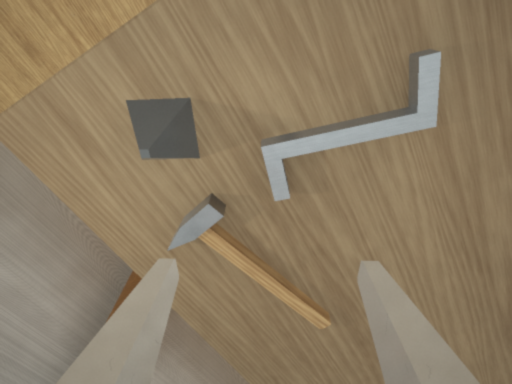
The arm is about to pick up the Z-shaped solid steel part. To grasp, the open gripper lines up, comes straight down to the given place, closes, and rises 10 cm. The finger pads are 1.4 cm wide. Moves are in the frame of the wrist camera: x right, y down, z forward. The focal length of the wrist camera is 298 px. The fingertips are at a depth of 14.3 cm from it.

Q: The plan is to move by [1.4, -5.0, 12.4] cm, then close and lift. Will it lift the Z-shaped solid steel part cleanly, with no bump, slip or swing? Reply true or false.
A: false

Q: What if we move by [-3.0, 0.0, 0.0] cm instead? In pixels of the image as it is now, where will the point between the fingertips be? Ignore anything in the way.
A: [204, 268]

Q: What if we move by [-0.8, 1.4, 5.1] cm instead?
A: [251, 269]
